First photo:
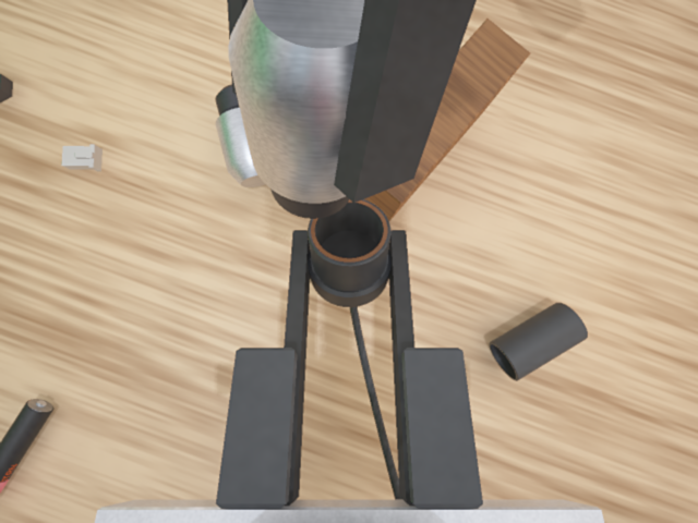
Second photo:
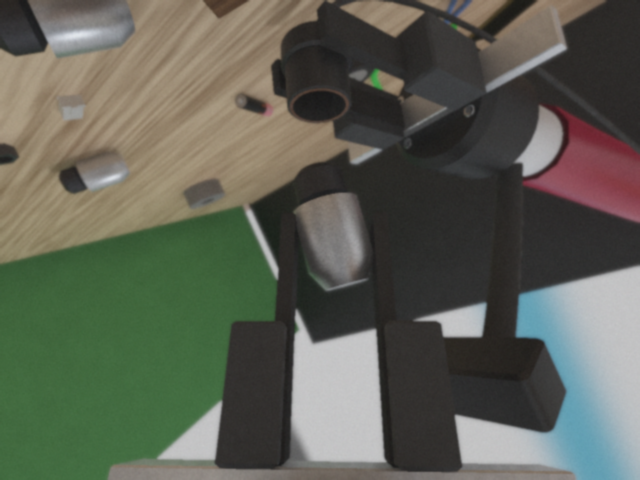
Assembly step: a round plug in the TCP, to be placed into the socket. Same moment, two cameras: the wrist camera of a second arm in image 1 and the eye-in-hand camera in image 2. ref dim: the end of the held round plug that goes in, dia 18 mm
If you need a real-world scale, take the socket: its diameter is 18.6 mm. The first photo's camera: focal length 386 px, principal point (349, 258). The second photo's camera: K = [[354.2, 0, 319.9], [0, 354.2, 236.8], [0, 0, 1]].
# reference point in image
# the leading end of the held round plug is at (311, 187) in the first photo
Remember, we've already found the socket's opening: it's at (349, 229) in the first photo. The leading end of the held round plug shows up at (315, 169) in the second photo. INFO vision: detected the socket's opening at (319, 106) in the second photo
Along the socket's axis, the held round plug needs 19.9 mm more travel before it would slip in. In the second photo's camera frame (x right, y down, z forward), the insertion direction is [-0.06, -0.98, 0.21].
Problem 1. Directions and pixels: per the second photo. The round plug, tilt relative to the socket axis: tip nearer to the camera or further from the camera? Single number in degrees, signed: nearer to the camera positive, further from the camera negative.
1
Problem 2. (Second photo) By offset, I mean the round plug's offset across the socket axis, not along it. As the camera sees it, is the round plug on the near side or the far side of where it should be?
the far side
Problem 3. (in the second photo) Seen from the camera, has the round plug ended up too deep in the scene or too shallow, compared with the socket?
Too deep
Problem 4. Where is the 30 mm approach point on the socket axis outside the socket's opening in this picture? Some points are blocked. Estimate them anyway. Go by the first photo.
(348, 143)
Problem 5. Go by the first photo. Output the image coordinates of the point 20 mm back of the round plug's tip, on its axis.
(313, 127)
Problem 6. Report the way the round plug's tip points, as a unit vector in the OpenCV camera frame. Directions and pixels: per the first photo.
[-0.11, 0.35, 0.93]
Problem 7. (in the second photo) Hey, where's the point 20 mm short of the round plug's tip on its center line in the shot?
(329, 222)
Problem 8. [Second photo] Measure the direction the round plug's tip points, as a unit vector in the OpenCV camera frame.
[-0.26, -0.95, 0.20]
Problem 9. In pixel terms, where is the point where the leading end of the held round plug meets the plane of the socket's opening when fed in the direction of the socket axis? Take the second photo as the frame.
(312, 119)
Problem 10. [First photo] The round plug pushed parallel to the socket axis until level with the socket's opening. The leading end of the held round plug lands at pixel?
(318, 237)
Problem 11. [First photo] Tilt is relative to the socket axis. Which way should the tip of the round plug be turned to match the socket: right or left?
Right
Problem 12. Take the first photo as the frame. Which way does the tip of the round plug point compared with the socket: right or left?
Left
